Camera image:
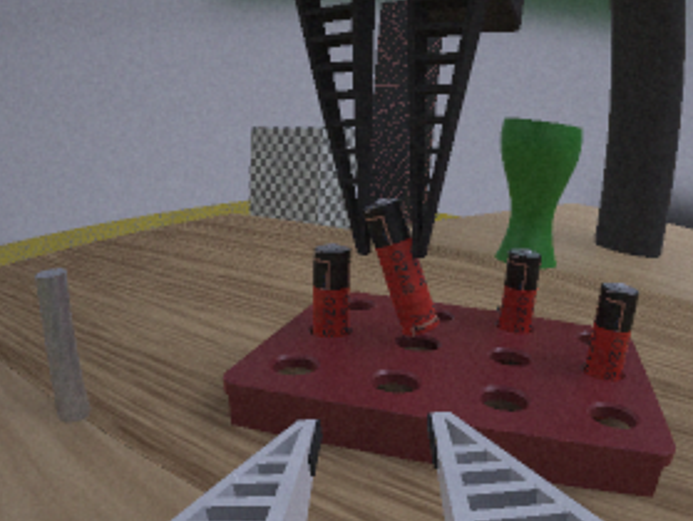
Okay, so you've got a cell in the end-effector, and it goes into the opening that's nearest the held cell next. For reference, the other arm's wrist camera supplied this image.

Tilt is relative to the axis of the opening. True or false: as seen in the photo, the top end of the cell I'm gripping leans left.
True
